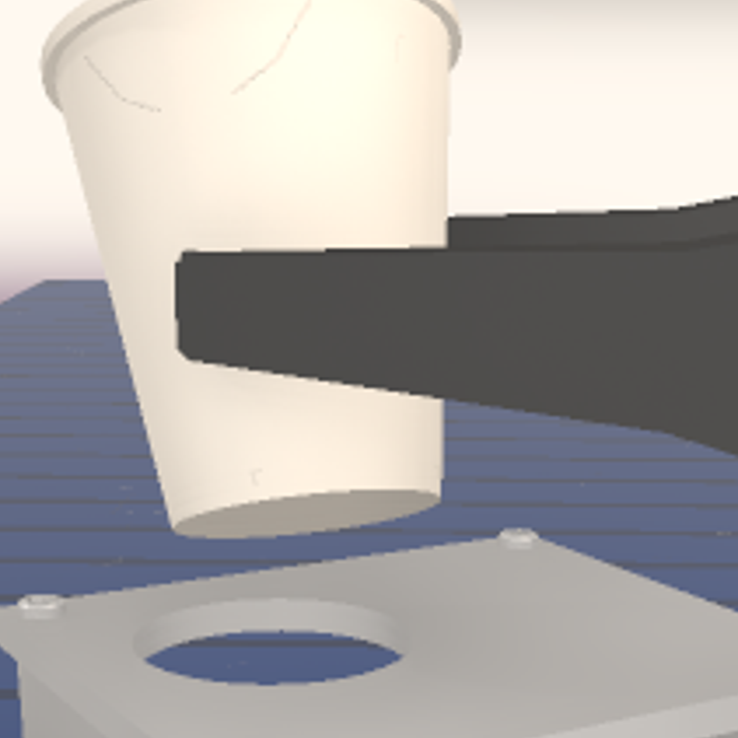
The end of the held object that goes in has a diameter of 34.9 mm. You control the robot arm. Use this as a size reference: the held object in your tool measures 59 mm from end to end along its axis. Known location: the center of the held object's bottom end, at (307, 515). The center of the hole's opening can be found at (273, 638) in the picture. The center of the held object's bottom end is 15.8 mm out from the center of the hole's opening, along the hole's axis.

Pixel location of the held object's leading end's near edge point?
(302, 494)
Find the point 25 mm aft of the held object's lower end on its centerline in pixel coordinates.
(284, 321)
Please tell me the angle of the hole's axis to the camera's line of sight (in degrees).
72
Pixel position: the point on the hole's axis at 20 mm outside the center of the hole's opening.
(271, 487)
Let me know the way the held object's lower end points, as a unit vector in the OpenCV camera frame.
[0.12, 0.99, 0.04]
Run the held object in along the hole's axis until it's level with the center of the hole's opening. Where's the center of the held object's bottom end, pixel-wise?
(308, 632)
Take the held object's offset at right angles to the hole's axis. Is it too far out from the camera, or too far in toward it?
Too far out from the camera, 2.4 mm.
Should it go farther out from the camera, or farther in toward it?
Farther in toward the camera, 2.4 mm.
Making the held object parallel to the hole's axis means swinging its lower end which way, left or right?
Left
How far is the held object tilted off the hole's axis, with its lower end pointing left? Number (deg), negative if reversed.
-6
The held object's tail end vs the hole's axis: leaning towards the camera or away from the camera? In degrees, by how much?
21° away
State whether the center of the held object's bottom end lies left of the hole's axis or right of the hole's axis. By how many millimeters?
4.5 mm right
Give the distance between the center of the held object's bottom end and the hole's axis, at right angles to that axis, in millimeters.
5.2
